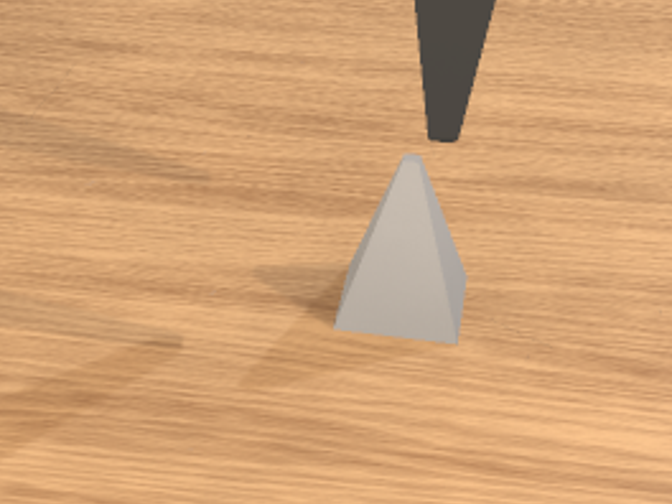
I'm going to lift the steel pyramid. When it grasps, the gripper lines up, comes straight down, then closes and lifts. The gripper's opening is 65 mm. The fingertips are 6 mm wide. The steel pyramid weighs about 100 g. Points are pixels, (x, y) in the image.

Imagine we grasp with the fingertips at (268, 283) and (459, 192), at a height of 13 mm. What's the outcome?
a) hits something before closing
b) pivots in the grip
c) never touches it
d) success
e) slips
e
